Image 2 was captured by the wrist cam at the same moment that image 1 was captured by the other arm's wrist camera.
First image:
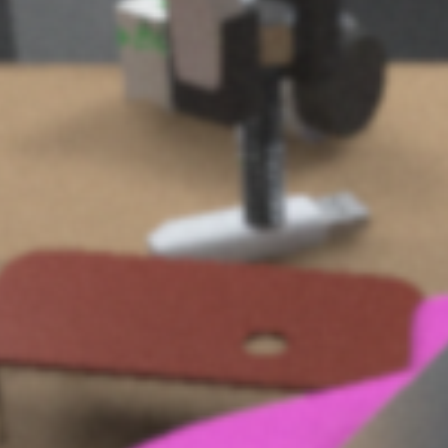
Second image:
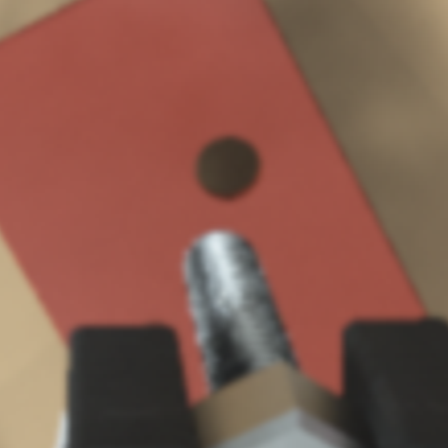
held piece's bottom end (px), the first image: (264, 222)
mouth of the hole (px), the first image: (265, 342)
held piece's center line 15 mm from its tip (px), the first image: (261, 143)
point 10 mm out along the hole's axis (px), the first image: (263, 294)
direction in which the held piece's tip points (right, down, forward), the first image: [-0.03, 0.83, 0.56]
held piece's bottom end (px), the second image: (221, 265)
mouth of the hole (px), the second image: (228, 168)
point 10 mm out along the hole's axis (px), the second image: (240, 199)
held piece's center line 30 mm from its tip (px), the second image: (271, 439)
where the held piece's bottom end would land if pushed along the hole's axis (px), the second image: (198, 187)
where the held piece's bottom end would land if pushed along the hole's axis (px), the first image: (268, 329)
